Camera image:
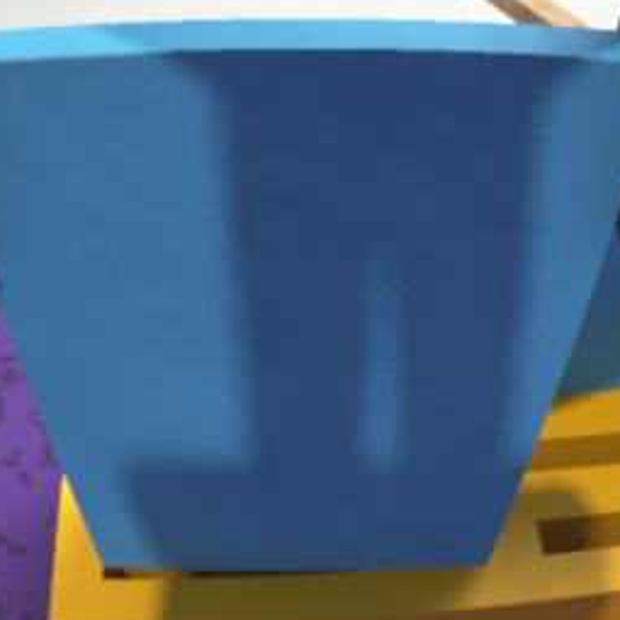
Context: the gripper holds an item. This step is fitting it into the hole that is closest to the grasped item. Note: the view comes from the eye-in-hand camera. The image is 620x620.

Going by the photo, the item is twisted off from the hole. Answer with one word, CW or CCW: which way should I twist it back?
CCW
